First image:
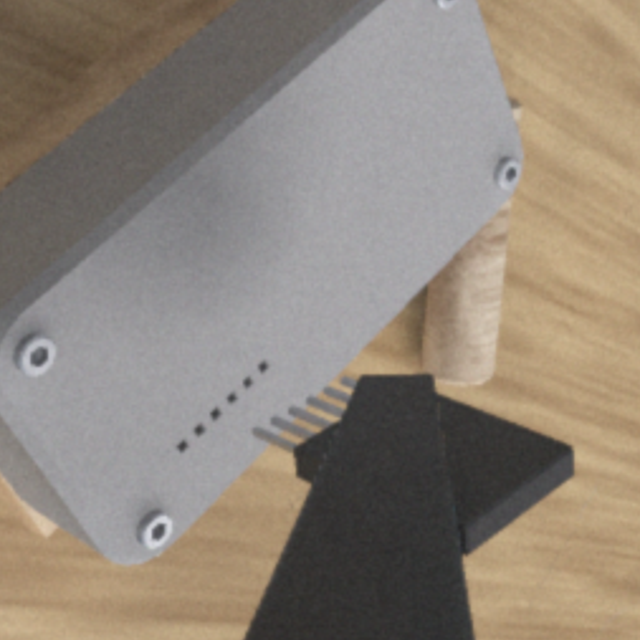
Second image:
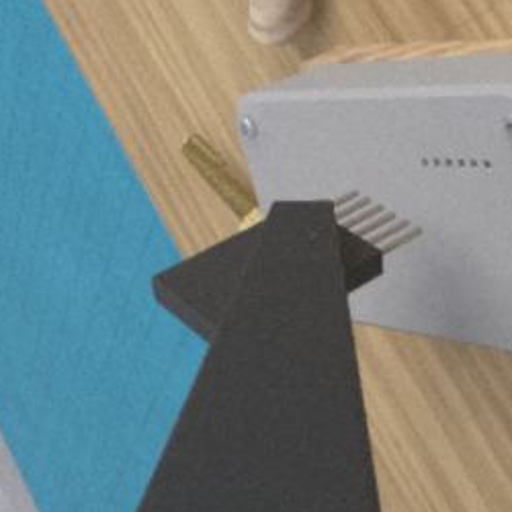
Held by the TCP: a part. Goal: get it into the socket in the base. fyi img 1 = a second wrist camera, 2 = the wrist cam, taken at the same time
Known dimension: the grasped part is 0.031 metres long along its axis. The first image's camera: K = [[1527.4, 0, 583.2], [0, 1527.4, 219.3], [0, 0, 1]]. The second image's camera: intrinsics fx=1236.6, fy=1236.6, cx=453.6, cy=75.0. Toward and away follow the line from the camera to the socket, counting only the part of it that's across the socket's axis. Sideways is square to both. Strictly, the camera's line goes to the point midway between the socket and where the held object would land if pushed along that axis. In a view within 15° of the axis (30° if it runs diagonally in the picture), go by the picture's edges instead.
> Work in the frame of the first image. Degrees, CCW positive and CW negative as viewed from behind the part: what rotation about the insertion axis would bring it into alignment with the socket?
21°
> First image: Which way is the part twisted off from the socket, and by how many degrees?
Clockwise, 21°
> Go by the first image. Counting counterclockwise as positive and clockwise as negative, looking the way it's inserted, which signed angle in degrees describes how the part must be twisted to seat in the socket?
21°
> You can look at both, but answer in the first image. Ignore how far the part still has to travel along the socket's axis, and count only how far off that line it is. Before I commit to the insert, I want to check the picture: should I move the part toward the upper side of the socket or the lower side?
Move it toward the lower side in the picture.
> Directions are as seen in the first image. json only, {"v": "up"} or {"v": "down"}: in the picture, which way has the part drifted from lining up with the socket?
{"v": "up"}
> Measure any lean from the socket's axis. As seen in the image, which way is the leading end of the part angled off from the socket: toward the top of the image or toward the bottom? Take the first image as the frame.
bottom
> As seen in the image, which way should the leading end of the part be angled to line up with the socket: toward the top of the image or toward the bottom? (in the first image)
top
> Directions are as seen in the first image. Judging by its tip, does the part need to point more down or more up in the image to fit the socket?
up
